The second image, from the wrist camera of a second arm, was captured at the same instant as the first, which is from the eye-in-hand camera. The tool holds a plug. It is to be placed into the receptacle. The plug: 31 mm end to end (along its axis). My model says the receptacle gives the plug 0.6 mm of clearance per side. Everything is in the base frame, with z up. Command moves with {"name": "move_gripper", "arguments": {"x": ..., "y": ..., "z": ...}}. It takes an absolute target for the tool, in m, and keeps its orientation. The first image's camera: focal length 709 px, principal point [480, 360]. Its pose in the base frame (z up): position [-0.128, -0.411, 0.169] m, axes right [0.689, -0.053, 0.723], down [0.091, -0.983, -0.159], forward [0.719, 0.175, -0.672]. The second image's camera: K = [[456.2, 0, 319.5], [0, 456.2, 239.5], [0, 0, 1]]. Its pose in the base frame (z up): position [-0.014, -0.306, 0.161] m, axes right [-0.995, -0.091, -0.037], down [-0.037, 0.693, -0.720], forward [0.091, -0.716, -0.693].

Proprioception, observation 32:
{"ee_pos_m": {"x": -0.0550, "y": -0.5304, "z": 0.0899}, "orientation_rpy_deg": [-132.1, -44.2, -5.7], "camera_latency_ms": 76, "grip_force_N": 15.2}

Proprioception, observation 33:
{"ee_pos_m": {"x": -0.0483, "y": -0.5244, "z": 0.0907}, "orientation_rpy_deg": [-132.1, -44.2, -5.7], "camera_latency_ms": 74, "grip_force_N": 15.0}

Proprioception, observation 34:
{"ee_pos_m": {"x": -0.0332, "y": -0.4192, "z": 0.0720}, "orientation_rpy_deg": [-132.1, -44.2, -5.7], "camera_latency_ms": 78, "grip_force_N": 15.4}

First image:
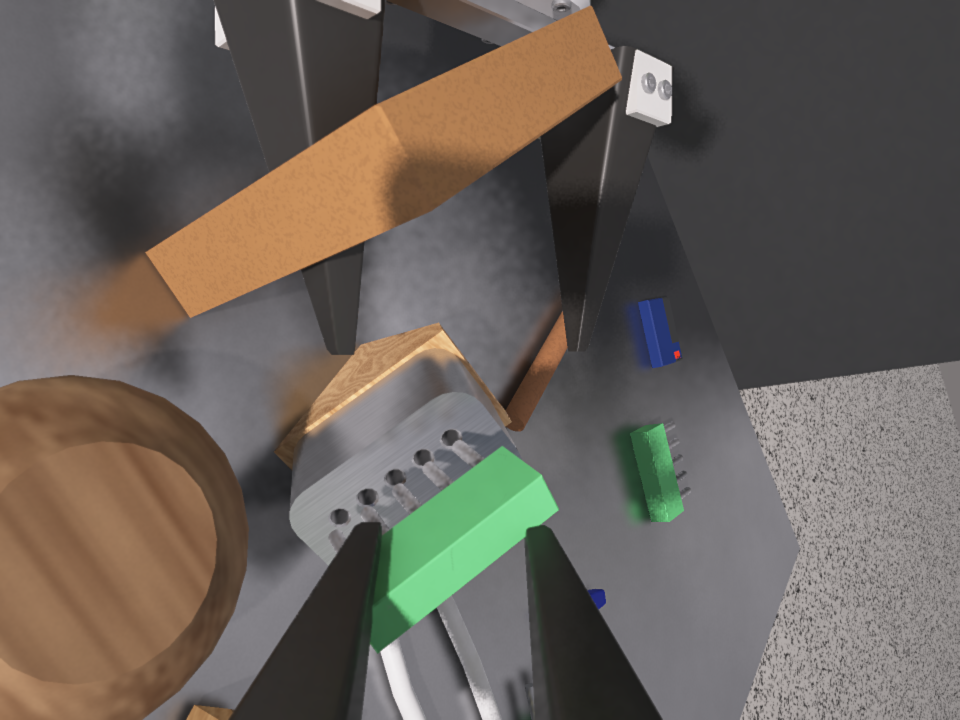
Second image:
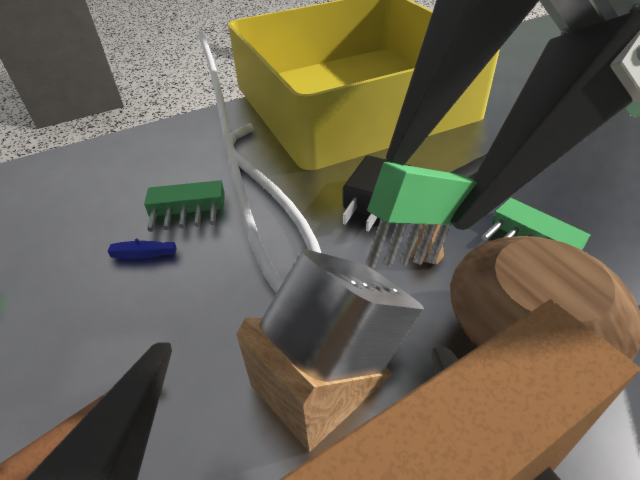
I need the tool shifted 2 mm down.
{"name": "move_gripper", "arguments": {"x": -0.0332, "y": -0.4192, "z": 0.0700}}
